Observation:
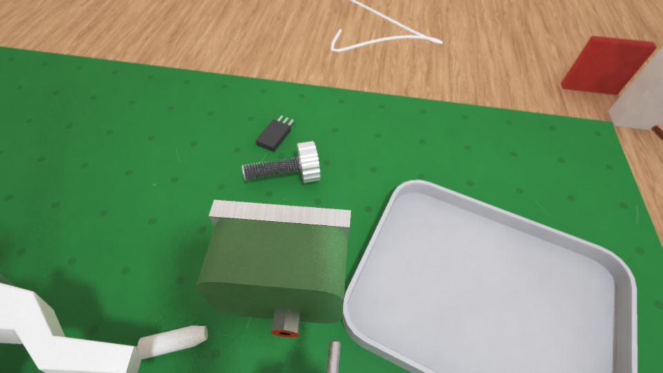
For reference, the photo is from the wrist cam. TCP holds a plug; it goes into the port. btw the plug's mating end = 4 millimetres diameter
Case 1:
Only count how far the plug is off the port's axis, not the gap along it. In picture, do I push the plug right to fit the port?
No
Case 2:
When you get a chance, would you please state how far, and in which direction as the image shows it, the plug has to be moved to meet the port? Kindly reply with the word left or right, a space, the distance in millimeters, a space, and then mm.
left 18.1 mm
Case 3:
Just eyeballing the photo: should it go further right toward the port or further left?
It should go further left.
